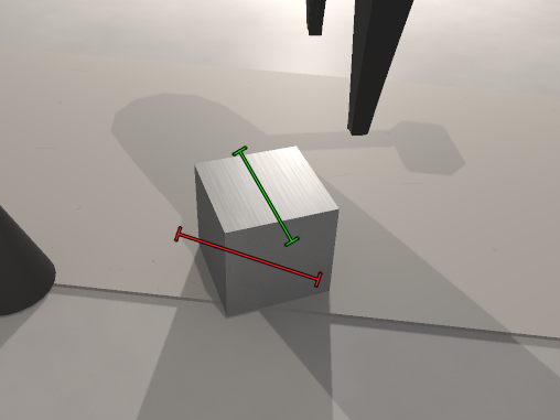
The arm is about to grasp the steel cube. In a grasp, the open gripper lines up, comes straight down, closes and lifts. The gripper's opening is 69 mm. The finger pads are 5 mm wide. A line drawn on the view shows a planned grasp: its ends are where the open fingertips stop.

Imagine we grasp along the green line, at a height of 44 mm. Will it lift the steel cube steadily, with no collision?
Yes
